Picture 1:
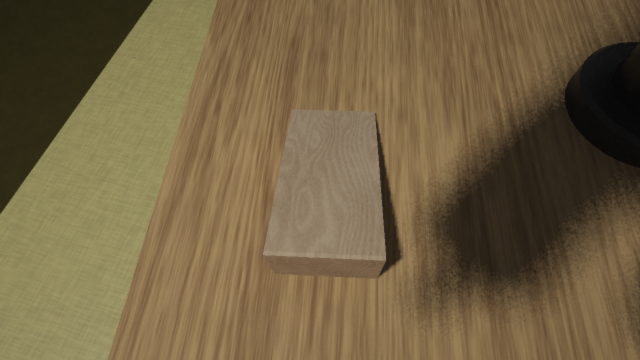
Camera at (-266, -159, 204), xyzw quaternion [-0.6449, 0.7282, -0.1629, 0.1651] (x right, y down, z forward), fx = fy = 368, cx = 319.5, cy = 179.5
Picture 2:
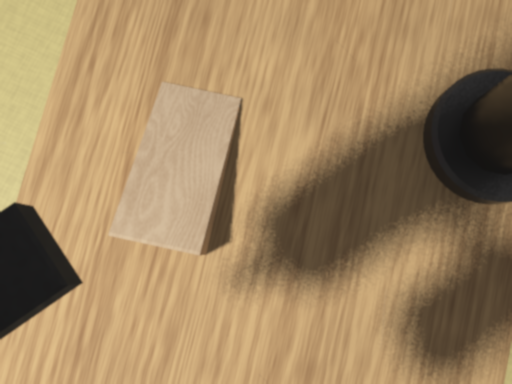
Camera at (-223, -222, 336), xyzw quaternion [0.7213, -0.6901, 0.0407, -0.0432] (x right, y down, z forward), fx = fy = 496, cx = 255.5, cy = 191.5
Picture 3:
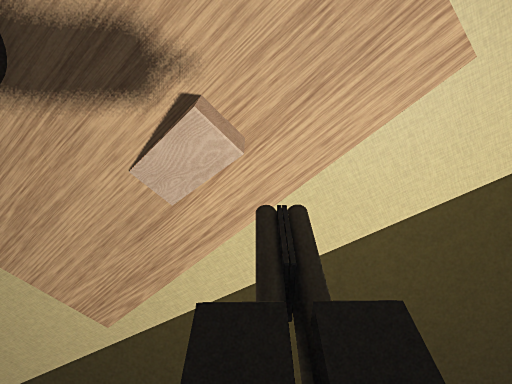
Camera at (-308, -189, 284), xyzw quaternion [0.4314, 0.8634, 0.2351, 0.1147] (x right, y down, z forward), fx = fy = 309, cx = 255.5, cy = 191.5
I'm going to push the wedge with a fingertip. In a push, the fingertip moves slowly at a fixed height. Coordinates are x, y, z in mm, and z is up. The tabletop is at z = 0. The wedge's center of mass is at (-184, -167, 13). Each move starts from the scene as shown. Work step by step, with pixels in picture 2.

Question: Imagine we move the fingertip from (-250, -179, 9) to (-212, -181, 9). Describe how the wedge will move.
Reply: Center of mass: (175, 187)
Path: (188, 290) to (195, 230)
Looking along the push, its line passes 16 mm right of the center of mass.
Pushing on the right turns it counterclockwise.
Answer: It slides, and turns counterclockwise by about 10° (seen from above).

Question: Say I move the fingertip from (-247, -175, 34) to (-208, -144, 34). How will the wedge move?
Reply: Center of mass: (175, 187)
Path: (176, 287) to (129, 219)
Looking along the push, its line passes 33 mm left of the center of mass.
Pushing on the left turns it clockwise.
Answer: It slides, and turns clockwise by about 20° (seen from above).

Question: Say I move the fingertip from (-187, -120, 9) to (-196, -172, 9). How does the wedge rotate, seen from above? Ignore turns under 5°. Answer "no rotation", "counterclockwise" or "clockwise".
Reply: Center of mass: (175, 187)
Path: (105, 189) to (182, 206)
Looking along the push, its line passes 11 mm right of the center of mass.
Pushing on the right turns it counterclockwise.
Answer: counterclockwise

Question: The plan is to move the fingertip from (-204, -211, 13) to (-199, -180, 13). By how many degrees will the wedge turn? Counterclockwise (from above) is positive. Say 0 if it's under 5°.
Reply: Center of mass: (175, 187)
Path: (240, 220) to (194, 210)
Looking along the push, its line passes 13 mm left of the center of mass.
Pushing on the left turns it clockwise.
Answer: -14

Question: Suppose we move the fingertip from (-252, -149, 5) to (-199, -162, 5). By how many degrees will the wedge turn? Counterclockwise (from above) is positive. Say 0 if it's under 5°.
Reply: Center of mass: (175, 187)
Path: (143, 289) to (168, 211)
Looking along the push, its line passes 1 mm left of the center of mass.
That leaves almost no lever to turn it.
Answer: 0
